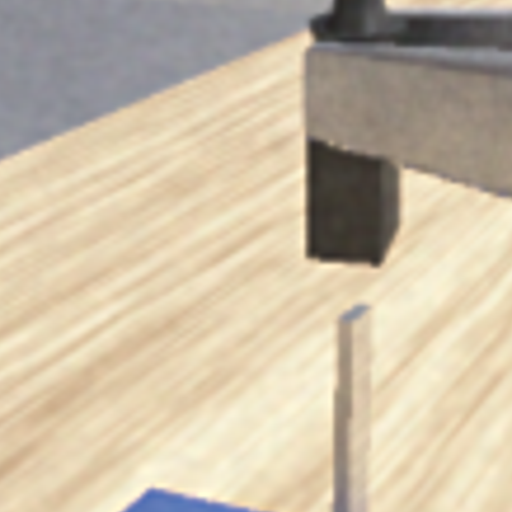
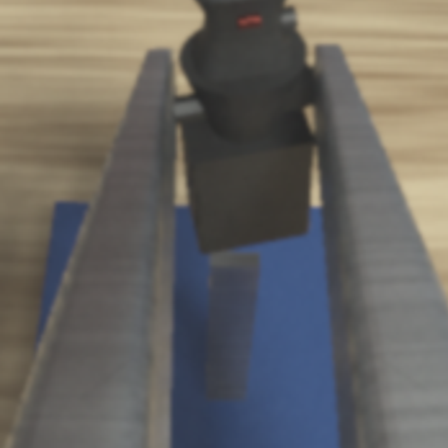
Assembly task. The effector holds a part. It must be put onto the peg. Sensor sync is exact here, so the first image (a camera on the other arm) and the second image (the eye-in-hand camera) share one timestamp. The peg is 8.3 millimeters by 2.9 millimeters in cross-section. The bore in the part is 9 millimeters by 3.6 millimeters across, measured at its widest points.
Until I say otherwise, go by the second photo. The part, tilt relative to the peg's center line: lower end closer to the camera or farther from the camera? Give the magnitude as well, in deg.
Farther, 1°
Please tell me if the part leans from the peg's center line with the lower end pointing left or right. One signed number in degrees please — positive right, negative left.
4
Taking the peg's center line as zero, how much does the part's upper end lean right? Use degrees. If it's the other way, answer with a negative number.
-4
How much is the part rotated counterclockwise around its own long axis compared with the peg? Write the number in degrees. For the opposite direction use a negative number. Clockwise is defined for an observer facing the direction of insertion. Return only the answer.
11
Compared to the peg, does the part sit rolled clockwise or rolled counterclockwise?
Counterclockwise
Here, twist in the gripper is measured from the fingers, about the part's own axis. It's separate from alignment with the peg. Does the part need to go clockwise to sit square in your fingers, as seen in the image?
Yes
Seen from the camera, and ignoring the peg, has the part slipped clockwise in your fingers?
No
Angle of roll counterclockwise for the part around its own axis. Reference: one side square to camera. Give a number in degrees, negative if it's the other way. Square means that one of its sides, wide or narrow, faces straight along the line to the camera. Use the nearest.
11
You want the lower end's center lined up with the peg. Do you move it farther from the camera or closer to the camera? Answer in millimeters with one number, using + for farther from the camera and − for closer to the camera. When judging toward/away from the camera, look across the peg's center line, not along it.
-1.1
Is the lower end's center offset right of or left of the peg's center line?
Right
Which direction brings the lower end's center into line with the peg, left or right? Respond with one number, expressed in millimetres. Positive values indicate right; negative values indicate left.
-1.4
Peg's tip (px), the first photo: [355, 312]
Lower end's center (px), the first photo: [354, 243]
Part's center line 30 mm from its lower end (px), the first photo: [357, 56]
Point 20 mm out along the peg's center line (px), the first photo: [358, 188]
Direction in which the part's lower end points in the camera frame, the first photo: [-0.01, 0.94, 0.35]
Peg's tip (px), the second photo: [235, 258]
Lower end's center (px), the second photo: [247, 215]
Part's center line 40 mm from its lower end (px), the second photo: [242, 25]
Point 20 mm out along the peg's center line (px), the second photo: [240, 183]
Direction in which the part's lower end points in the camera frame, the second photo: [0.01, 0.71, 0.71]
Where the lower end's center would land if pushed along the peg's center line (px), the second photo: [244, 254]
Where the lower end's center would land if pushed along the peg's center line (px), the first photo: [353, 308]
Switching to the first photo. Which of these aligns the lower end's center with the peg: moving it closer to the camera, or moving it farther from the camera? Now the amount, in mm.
Closer, 1.8 mm
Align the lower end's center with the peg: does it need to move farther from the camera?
No
